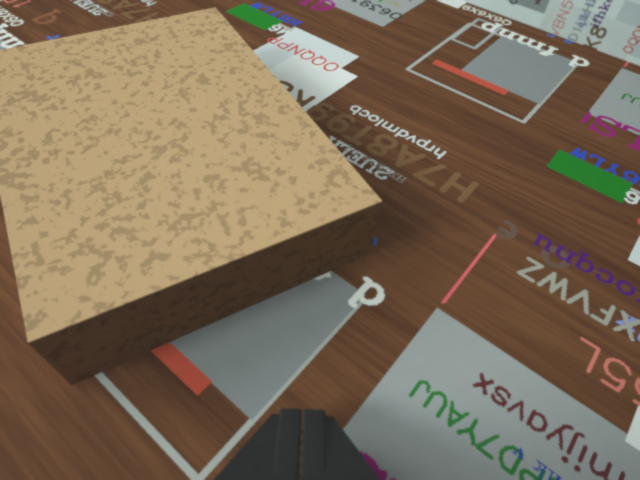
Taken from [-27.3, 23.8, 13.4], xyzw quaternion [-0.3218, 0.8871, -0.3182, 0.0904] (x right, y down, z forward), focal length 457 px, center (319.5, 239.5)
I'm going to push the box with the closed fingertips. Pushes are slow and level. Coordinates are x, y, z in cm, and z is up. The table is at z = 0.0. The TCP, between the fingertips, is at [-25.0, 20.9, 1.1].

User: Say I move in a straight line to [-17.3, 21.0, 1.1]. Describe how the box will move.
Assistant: It slides, and turns clockwise by about 15° (seen from above).

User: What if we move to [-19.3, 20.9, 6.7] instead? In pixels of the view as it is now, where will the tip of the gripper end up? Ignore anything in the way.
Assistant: [99, 163]

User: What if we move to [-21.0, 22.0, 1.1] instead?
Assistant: [167, 359]
